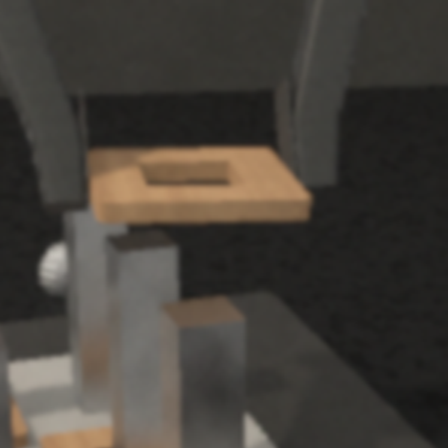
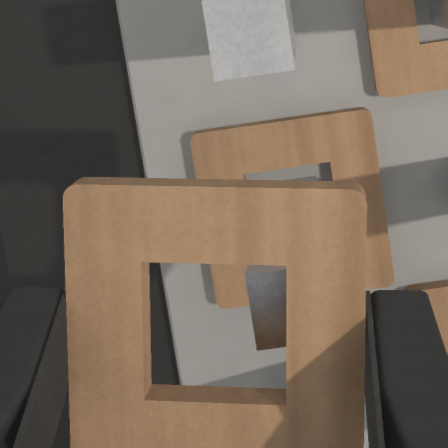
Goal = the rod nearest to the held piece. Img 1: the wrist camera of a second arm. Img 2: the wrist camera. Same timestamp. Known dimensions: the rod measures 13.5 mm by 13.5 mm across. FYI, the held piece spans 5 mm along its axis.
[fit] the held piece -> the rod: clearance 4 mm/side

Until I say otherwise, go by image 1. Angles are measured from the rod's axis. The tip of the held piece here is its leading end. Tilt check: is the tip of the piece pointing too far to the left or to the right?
left
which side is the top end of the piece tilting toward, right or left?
right
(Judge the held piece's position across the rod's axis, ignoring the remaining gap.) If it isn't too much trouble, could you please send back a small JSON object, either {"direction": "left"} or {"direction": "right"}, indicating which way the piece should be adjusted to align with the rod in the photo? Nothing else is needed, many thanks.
{"direction": "left"}
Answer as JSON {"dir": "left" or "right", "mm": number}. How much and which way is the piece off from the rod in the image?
{"dir": "right", "mm": 11.1}
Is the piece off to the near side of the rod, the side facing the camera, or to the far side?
near
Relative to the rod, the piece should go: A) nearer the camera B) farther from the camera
B
